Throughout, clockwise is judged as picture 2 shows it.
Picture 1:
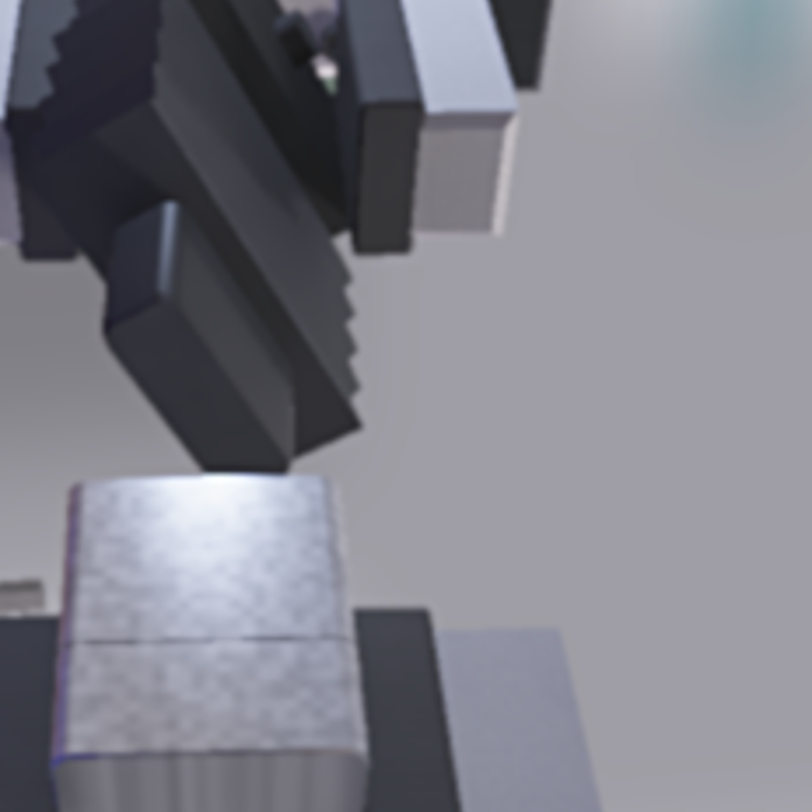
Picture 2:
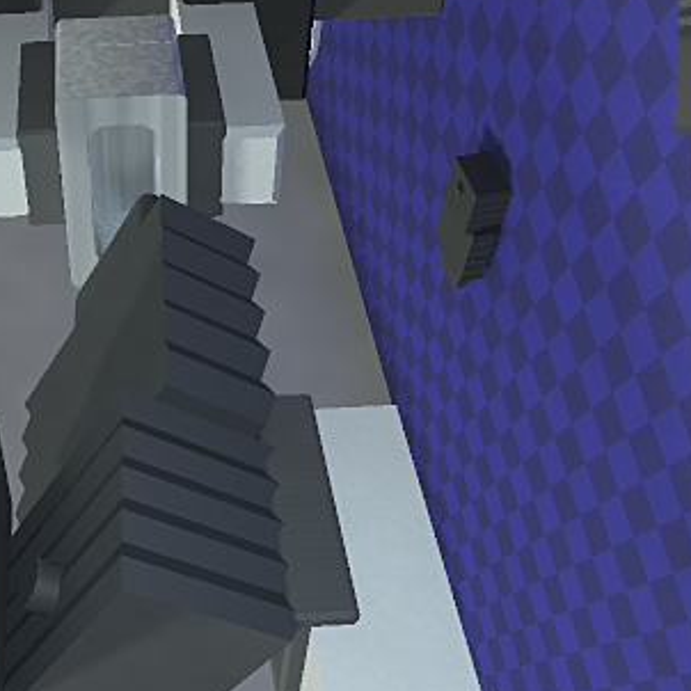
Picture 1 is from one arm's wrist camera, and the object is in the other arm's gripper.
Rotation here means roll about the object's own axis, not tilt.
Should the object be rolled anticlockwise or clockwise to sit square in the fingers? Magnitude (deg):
anticlockwise, 31°
